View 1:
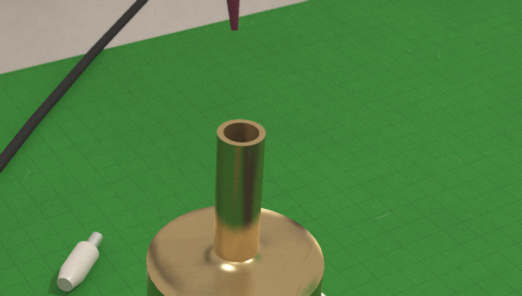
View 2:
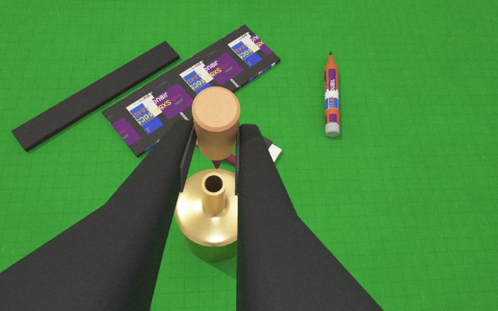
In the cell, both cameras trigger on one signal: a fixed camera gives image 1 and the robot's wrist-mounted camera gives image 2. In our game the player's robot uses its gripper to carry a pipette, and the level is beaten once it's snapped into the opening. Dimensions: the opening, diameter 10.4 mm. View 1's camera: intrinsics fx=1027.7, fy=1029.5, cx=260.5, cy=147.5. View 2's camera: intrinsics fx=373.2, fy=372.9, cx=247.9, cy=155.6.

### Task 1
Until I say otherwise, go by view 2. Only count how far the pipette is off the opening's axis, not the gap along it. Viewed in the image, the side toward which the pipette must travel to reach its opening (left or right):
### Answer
Left

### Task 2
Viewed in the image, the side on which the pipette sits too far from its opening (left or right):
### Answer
Right

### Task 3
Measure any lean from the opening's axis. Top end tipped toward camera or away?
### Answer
toward

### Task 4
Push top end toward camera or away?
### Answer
away

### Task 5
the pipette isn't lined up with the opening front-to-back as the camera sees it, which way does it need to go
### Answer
back, away from the camera

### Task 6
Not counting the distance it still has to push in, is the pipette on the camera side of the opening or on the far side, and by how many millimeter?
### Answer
On the camera side, 2.5 mm.
